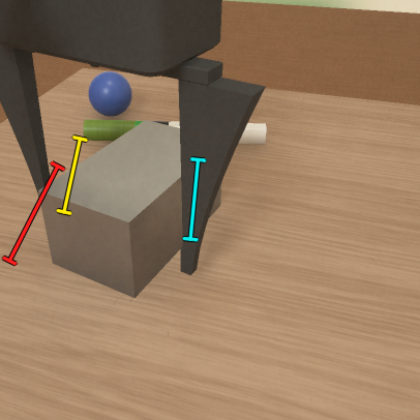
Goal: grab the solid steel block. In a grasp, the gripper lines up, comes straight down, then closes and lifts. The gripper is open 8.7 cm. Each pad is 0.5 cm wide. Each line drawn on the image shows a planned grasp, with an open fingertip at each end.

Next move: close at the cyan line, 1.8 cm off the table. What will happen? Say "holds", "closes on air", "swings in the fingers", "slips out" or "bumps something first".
slips out
